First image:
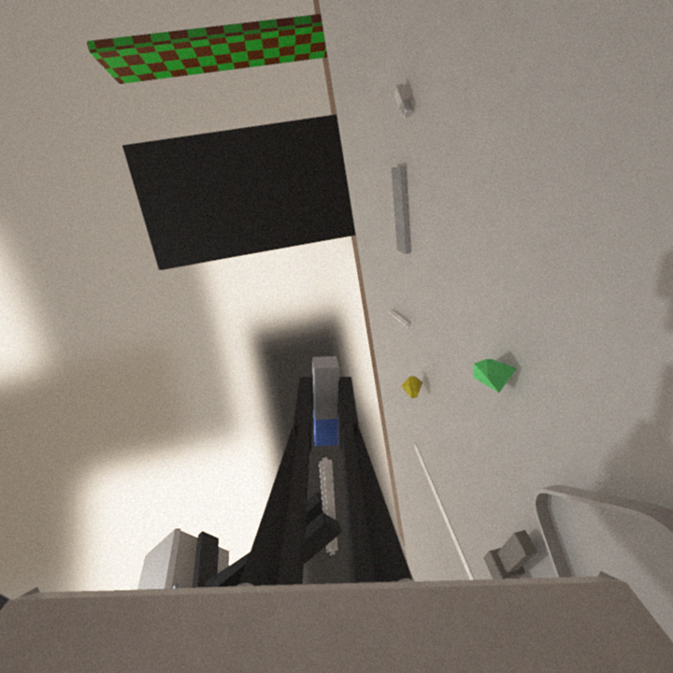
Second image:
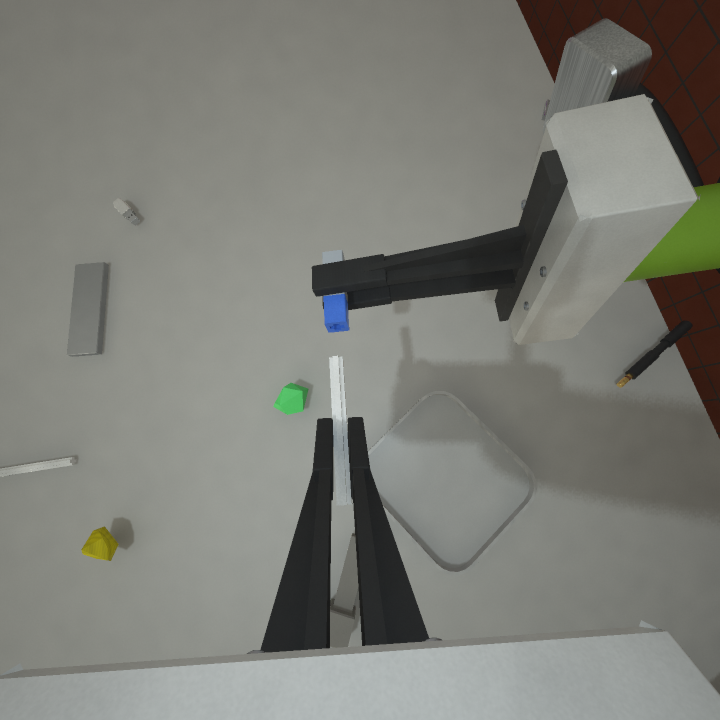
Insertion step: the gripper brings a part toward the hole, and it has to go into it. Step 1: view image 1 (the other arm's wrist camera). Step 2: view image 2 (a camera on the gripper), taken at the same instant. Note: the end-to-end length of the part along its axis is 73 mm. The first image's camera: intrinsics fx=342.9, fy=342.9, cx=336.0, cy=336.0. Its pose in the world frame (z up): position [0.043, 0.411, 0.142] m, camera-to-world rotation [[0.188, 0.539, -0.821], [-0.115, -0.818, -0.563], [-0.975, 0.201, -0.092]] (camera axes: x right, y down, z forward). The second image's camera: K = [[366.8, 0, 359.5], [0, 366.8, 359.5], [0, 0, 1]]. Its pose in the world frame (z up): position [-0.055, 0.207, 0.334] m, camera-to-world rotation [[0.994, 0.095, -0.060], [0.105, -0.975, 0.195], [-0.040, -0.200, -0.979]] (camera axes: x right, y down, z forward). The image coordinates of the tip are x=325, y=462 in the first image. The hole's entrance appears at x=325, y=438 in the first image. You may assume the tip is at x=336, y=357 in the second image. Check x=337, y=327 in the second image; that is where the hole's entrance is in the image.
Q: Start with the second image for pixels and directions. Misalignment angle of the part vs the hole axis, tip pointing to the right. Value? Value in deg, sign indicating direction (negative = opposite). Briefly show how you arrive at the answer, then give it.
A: Tip at x=336, y=357
50 mm back along its center line: x=341, y=454
If it were straight, that would be at x=340, y=454
The difference has a component of 1.1 px to the right
At about 2.06 px/mm, that's 1.1 / 2.06 = 0.5 mm
Its rear end leans asin(0.5 / 50) = 1° that way, so its tip points to the left
Final answer: -1
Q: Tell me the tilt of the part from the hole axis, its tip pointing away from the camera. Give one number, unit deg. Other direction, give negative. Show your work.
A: If it were straight, the part would be seen about 69° from end-on
It's seen about 72° from end-on
Its rear end leans 72 - 69 = 3° further from the camera, so its tip points nearer to the camera
Final answer: -3
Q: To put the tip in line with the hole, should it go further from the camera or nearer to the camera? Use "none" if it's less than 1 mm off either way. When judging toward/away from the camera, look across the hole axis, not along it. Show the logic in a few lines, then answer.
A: The second image: tip at x=336, y=357, hole at x=337, y=327
The first image: tip at x=325, y=462, hole at x=325, y=438
Let g be the gap along the axis, d the offset away from the second image's camera, and s the offset to the right in the second image
s ≈ -1.3 mm
In the second image it looks 16.2 mm out along the axis: 0.9 g + 0.44 d = 16.2
In the first image it looks -0.2 mm across the axis (right is positive): 0.97 d + 0.22 s = -0.2
Solving: g = 18.0 mm, d = 0.1 mm
Final answer: none
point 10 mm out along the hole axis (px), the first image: x=325, y=452
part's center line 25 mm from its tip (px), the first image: x=327, y=494
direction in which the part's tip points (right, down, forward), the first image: [-0.05, -0.92, -0.39]
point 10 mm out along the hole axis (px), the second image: x=338, y=343
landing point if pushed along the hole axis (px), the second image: x=334, y=327
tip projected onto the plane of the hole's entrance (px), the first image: x=325, y=436
